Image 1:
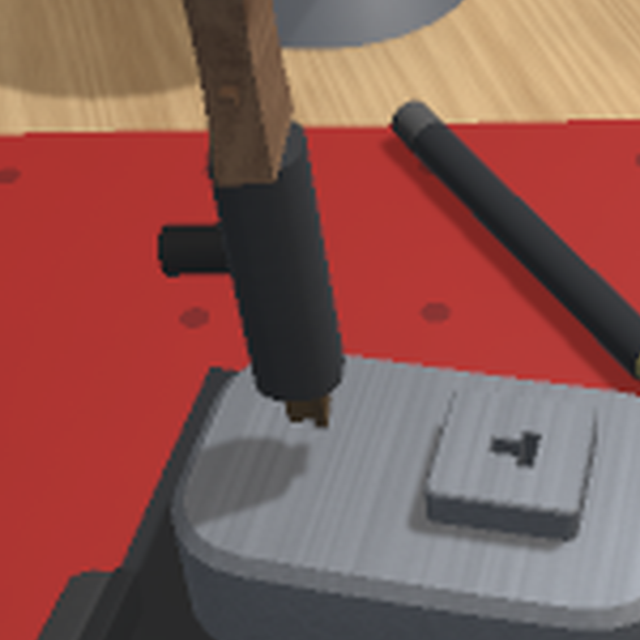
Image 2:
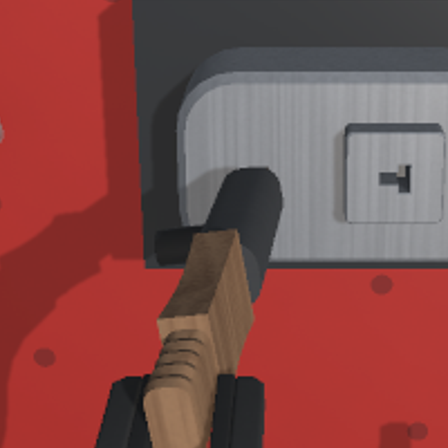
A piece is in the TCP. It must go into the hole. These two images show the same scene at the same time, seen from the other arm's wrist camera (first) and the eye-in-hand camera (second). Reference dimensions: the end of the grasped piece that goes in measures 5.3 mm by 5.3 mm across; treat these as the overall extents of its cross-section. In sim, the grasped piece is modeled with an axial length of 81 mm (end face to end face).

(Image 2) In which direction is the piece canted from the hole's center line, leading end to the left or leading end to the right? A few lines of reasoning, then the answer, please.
Leading end at (257, 180)
50 mm back along its center line: (215, 304)
If it were straight, that would be at (245, 316)
The difference has a component of 28.6 px to the left
At about 6.79 px/mm, that's 28.6 / 6.79 = 4.2 mm
Its back end leans asin(4.2 / 50) = 5° that way, so its leading end points to the right
So: right
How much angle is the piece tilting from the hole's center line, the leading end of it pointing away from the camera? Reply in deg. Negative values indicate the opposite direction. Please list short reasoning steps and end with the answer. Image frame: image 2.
Leading end at (257, 180)
50 mm back along its center line: (215, 304)
If it were straight, that would be at (245, 316)
The difference has a component of 13.1 px nearer to the camera
At about 6.06 px/mm, that's 13.1 / 6.06 = 2.2 mm
Its back end leans asin(2.2 / 50) = 3° that way, so its leading end points further from the camera
So: 3
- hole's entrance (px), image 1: (513, 447)
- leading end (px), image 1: (309, 416)
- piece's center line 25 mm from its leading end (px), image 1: (277, 260)
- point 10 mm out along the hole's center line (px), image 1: (513, 390)
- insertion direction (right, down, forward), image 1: [-0.06, 0.82, 0.57]
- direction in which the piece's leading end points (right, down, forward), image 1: [0.03, 0.85, 0.53]
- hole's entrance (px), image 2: (394, 179)
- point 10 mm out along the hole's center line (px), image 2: (399, 201)
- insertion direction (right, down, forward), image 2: [0.00, -0.29, 0.96]
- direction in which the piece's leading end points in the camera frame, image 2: [0.09, -0.25, 0.96]
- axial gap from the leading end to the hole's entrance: 0.4 mm
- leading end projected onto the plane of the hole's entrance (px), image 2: (257, 179)
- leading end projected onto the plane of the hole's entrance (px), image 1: (309, 418)
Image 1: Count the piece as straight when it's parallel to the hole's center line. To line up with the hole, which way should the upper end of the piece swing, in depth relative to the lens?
Toward the lens
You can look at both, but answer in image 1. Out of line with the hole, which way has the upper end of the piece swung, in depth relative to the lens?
Away from the lens
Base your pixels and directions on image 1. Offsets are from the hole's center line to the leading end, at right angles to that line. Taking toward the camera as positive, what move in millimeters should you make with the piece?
7.0 mm
